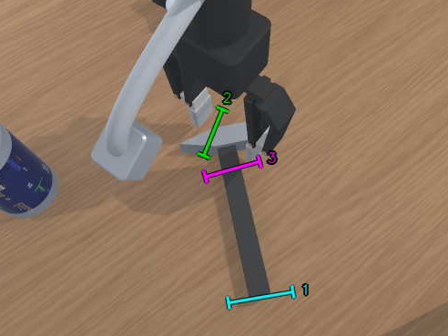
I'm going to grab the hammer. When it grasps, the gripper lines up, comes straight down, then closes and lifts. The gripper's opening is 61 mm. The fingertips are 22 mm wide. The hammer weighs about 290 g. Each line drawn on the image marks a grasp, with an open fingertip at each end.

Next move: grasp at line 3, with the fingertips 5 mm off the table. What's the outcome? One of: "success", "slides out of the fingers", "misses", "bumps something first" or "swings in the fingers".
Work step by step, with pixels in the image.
Open fingertips: [205, 176] and [259, 161]
Way in: clear.
The fingers overlap it by 11 mm from their tips.
Width at the pads: 20 mm
Once gripped, the pads press on it head-on.
Weight: about 290 g
Center of mass: [228, 147], 24 mm horizontally from the middle of where it's gripped
The pads can hold that.
Answer: success
